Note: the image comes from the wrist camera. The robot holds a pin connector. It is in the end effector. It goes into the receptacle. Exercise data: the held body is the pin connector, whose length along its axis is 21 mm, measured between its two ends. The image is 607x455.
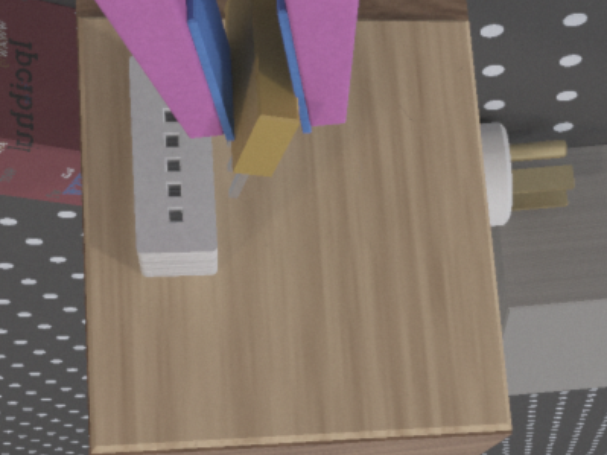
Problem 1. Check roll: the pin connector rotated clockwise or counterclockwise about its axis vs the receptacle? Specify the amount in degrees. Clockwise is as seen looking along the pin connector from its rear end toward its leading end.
clockwise, 1 deg

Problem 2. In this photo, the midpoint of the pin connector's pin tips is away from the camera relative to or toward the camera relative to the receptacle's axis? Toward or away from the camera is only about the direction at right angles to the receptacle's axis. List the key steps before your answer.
Leading end at (230, 130), receptacle at (172, 152)
Gap along the axis ≈ 10.1 mm
Pushed straight in, it lands at (229, 164)
Its miss has a component of 12.2 px toward the camera
Scale that way ≈ 7.06 px/mm
Offset = 12.2 / 7.06 = 1.7 mm
Answer: toward

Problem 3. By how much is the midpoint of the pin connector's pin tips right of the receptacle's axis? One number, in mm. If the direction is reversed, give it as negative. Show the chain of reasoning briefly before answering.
Leading end at (230, 130), receptacle at (172, 152)
Gap along the axis ≈ 10.1 mm
Pushed straight in, it lands at (229, 164)
Its miss has a component of 56.0 px right
Scale that way ≈ 7.66 px/mm
Offset = 56.0 / 7.66 = 7.3 mm
Answer: 7.3

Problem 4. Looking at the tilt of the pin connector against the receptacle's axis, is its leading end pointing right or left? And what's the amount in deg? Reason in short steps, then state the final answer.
Leading end at (230, 130)
20 mm back along its center line: (272, 33)
If it were straight, that would be at (232, 47)
The difference has a component of 41.2 px right
At about 9.42 px/mm, that's 41.2 / 9.42 = 4.4 mm
Its rear end leans asin(4.4 / 20) = 13° that way, so its leading end points left
Answer: left, 13 deg

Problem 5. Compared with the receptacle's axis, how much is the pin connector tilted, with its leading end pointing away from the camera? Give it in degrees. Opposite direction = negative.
-6

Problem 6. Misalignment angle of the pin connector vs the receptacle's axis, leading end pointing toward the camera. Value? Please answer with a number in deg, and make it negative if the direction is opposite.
6

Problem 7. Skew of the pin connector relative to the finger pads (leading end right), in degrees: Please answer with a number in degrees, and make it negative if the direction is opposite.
-23
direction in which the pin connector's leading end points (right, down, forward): [-0.36, 0.31, 0.88]
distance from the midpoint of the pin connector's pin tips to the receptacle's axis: 7.5 mm
